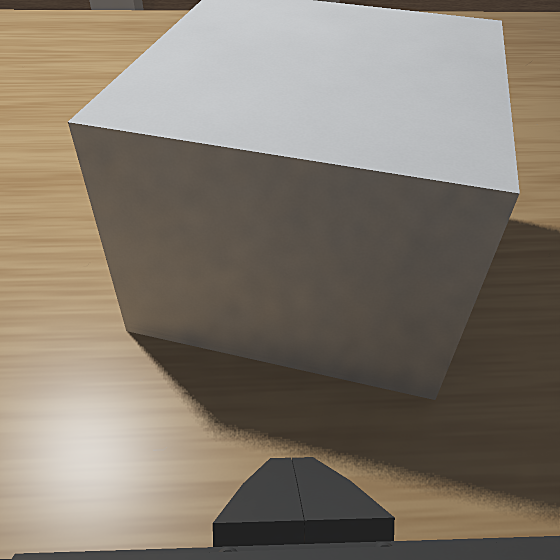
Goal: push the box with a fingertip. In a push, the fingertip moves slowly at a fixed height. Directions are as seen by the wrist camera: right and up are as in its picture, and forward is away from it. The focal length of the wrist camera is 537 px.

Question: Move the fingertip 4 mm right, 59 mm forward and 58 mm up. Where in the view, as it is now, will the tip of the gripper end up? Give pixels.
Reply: [299, 289]

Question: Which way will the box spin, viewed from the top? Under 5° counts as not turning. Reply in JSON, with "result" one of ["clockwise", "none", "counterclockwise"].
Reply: {"result": "none"}

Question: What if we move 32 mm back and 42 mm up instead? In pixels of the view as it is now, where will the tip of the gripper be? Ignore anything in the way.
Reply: [294, 360]

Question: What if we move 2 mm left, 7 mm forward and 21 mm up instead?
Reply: [284, 407]
